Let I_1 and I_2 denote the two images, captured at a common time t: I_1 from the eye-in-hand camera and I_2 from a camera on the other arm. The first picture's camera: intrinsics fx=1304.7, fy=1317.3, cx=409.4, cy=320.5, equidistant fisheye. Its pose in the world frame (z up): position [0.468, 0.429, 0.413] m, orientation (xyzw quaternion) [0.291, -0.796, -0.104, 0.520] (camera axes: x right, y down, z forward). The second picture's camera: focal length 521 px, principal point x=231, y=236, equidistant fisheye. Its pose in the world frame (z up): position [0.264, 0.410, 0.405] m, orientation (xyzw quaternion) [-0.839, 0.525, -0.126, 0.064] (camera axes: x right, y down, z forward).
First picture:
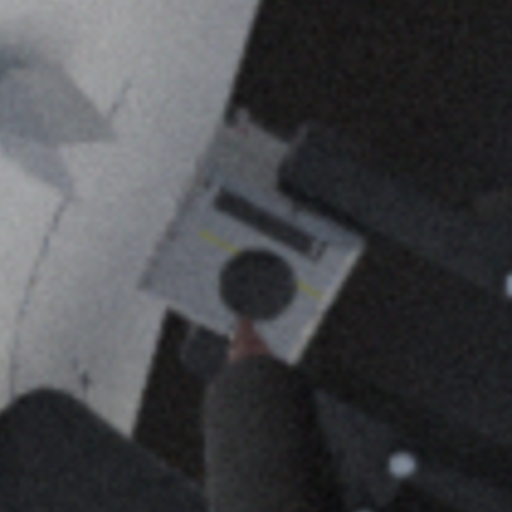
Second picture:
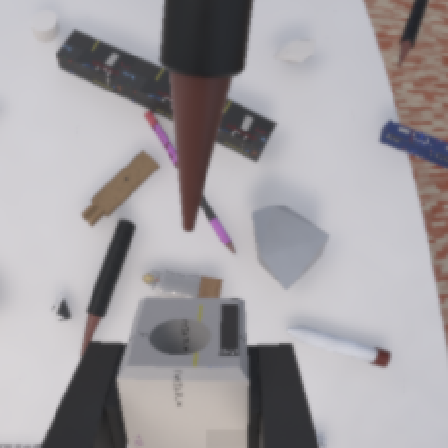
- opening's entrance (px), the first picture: x=257, y=285
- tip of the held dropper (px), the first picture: x=244, y=324
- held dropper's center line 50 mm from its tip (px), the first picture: x=268, y=460
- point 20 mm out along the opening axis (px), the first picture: x=248, y=329
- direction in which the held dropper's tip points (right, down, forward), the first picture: [-0.18, -0.33, 0.93]
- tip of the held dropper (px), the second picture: x=188, y=229
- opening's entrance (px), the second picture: x=180, y=336
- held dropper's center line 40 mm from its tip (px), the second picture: x=205, y=31
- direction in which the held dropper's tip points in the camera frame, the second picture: [-0.11, 0.86, 0.49]
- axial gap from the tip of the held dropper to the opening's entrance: 25.4 mm
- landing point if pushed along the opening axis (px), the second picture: x=192, y=332
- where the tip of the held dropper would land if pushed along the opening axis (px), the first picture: x=256, y=269

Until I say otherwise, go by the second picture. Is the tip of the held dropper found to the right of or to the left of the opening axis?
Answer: right

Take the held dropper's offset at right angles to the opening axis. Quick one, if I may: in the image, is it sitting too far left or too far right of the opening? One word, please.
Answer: right

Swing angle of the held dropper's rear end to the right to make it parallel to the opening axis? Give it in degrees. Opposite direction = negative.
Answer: -6

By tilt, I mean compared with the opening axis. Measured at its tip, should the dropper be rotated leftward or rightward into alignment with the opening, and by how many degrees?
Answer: Rightward, 6°

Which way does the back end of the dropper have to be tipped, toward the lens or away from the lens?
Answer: Away from the lens

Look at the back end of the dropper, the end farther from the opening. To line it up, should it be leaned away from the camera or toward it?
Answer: Away

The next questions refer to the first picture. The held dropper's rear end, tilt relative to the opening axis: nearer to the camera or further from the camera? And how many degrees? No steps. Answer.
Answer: nearer, 4°

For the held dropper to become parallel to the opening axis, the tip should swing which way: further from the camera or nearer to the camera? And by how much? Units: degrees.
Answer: nearer, 4°
